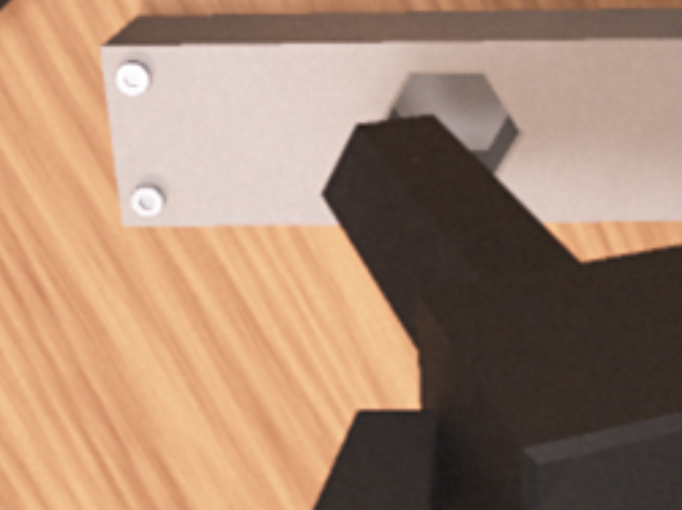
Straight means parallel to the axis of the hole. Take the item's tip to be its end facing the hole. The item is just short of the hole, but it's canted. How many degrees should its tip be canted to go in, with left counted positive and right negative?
-21°
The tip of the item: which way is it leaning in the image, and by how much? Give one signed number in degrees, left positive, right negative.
21°
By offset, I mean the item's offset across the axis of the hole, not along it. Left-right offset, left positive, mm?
7.5 mm
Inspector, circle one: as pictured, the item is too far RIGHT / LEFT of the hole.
Left
